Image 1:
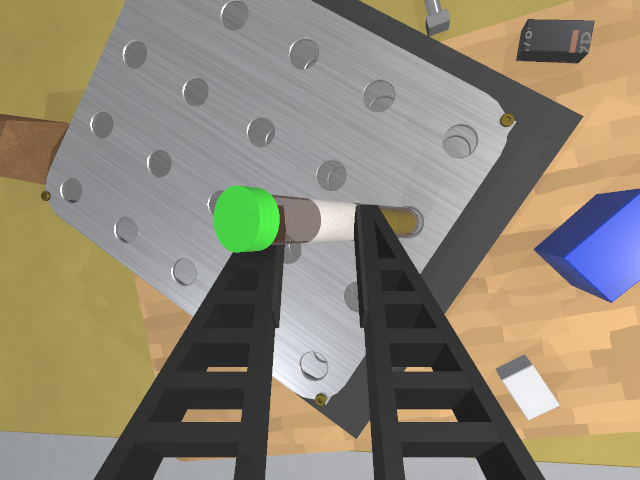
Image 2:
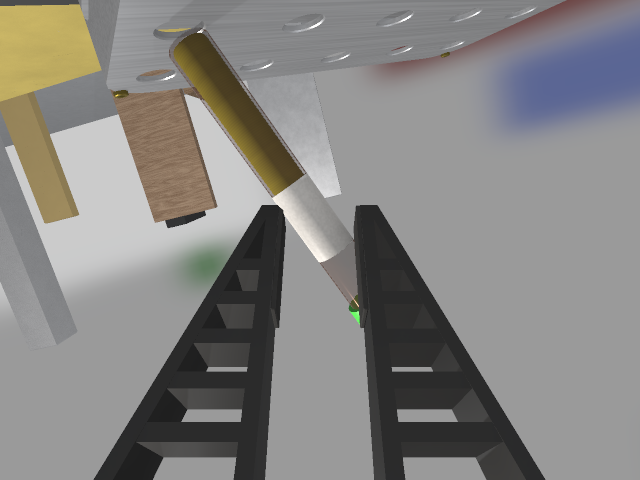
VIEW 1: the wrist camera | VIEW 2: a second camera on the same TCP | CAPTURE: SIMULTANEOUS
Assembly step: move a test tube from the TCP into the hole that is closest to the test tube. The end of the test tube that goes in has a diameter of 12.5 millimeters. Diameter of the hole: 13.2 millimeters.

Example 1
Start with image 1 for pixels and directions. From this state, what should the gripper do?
Tilt the test tube's rear end 21° right, pivoting on its leading end. Shift the test tube 0.8 mm right. Then push it straight in.
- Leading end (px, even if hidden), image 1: (405, 222)
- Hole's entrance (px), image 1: (407, 222)
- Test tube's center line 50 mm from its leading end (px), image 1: (342, 221)
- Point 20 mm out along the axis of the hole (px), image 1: (405, 222)
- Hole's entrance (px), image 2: (180, 30)
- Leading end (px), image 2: (186, 42)
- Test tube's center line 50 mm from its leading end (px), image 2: (294, 193)
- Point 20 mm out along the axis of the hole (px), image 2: (202, 105)
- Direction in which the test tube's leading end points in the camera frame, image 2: [-0.58, -0.80, -0.18]
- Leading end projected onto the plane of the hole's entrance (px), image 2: (182, 29)
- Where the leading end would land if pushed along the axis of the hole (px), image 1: (405, 222)
